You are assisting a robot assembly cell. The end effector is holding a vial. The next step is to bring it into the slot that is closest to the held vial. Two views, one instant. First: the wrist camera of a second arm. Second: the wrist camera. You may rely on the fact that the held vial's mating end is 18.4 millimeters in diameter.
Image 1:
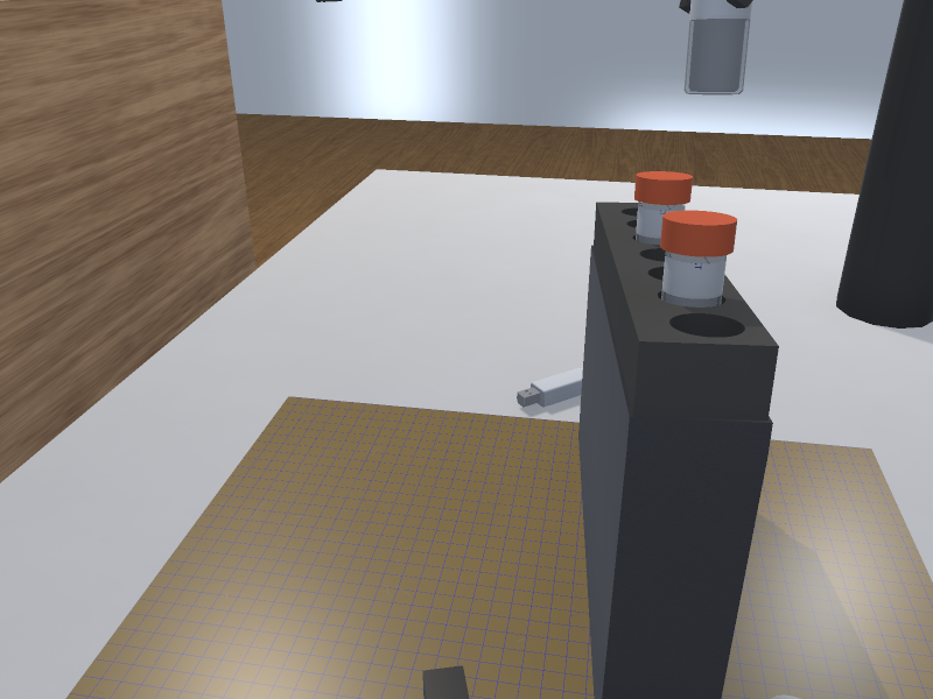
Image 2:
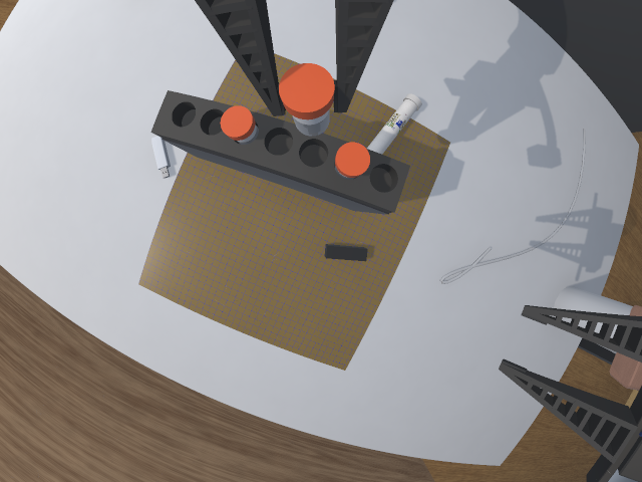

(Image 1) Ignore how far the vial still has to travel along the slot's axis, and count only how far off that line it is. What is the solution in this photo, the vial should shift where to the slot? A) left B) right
A
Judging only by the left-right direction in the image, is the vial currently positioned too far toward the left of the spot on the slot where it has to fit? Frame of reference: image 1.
No
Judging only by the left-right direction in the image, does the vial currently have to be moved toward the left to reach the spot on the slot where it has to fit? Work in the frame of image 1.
Yes
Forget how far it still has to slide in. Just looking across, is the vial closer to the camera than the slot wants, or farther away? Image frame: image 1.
farther away
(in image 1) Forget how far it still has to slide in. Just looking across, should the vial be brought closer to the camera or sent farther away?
closer
